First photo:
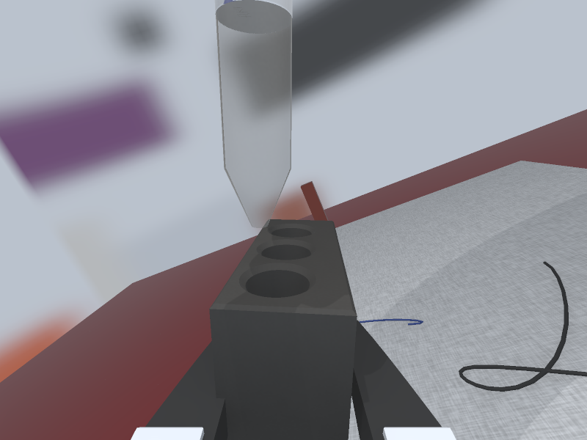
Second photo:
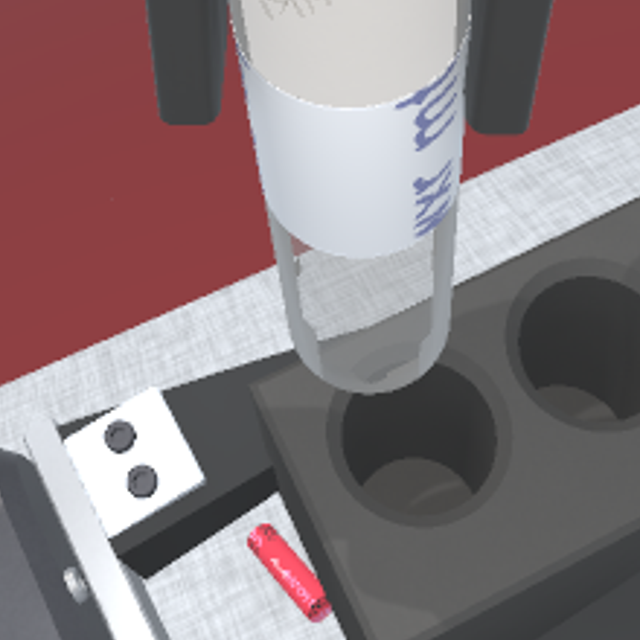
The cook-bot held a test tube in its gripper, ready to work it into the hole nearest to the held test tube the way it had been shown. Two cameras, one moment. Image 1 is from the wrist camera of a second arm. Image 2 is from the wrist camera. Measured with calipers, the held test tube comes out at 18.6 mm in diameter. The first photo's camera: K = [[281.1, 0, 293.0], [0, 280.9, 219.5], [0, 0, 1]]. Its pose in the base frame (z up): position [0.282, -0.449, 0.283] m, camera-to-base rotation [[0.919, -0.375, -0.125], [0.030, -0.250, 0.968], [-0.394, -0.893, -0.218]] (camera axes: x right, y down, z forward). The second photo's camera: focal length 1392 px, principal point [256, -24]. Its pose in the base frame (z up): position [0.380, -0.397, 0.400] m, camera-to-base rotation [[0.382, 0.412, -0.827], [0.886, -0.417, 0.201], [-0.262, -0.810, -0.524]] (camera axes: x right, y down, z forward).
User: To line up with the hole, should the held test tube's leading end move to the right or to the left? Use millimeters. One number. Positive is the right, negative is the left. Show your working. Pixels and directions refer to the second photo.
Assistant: Leading end at [371, 364], hole at [418, 430]
Gap along the axis ≈ 18.7 mm
Pushed straight in, it lands at [373, 413]
Its miss has a component of 44.5 px to the left
Scale that way ≈ 7.48 px/mm
Offset = 44.5 / 7.48 = 5.9 mm
Final answer: 5.9

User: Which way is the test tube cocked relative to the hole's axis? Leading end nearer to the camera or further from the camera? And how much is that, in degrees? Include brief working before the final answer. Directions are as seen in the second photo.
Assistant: If it were straight, the test tube would be seen about 20° from end-on
It's seen about 20° from end-on
Its back end leans 20 - 20 = 0°
Final answer: 0°

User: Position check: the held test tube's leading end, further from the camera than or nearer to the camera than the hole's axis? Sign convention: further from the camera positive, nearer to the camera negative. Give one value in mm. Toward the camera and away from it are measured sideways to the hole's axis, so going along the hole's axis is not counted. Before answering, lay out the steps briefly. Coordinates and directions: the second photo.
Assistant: The second photo: leading end at [371, 364], hole at [418, 430]
The first photo: leading end at [259, 225], hole at [277, 277]
Let g be the gap along the axis, d the offset away from the second photo's camera, and s the offset to the right in the second photo
s ≈ -6.0 mm
In the second photo it looks 7.4 mm out along the axis: 0.3 g + 0.95 d + 0.05 s = 7.4
In the first photo it looks 15.2 mm out along the axis: 0.9 g + 0.25 d + 0.36 s = 15.2
Solving: g = 18.7 mm, d = 2.2 mm
Final answer: 2.2
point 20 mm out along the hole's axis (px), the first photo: [277, 218]
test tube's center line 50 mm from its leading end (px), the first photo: [254, 33]
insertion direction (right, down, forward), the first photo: [-0.01, 0.97, 0.25]
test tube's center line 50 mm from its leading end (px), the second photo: [360, 179]
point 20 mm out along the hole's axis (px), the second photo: [420, 379]
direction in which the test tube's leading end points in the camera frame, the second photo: [0.09, 0.58, 0.81]
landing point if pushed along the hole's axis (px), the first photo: [260, 283]
